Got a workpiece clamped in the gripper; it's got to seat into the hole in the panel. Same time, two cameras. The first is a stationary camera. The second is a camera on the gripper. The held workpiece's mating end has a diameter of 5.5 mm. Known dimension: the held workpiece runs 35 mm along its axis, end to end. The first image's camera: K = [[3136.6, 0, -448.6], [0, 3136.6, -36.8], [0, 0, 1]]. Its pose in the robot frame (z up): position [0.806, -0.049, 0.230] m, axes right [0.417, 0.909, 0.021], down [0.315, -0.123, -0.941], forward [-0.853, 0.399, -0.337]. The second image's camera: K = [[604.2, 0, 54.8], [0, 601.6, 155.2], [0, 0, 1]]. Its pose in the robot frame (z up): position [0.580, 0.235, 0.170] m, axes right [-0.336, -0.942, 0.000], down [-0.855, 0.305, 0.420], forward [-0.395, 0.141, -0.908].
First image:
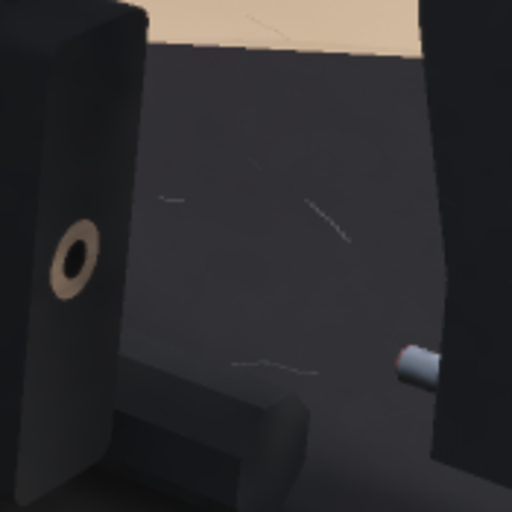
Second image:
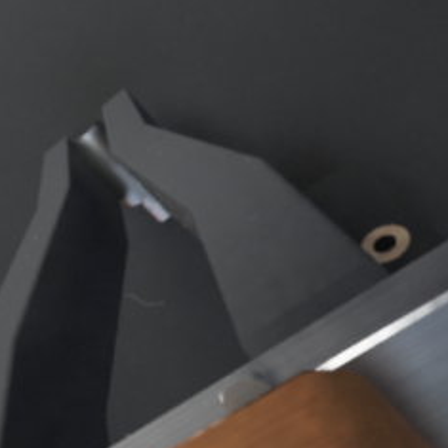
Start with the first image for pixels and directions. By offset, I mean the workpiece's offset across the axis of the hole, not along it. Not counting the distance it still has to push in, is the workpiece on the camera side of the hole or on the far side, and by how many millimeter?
On the far side, 43.1 mm.

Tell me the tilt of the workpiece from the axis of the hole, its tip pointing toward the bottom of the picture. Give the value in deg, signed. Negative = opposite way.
0

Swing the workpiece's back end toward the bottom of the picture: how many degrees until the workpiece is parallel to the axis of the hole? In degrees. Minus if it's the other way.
0
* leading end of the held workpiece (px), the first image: (401, 361)
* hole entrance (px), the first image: (74, 259)
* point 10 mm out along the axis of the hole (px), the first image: (135, 281)
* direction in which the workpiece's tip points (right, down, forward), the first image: [-0.73, -0.24, 0.63]
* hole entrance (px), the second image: (384, 243)
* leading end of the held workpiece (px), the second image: (166, 215)
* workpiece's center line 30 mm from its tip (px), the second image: (95, 141)
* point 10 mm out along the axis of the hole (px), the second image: (363, 217)
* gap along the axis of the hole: 31.5 mm
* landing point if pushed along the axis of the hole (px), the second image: (233, 284)
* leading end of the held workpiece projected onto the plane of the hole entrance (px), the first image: (211, 293)

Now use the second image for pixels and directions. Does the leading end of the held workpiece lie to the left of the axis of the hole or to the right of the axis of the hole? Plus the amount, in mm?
left, 36.8 mm
